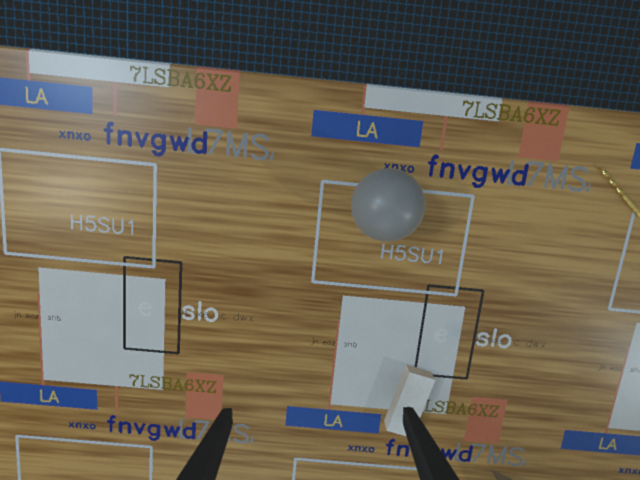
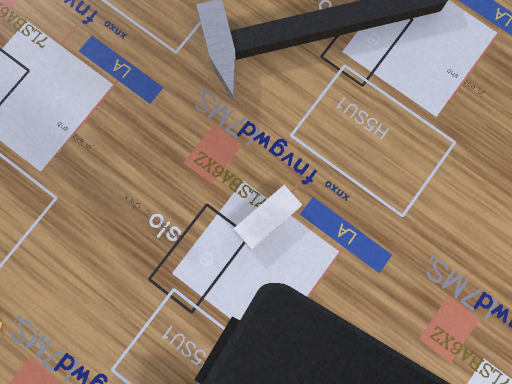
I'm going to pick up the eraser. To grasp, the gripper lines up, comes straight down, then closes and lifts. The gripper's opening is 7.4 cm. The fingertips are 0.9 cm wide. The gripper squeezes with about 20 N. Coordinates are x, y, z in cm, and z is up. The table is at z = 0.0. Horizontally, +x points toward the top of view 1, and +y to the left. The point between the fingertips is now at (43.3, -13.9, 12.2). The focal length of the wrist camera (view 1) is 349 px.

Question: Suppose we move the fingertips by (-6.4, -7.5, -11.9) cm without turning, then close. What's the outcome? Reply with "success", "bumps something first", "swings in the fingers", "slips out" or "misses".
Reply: success
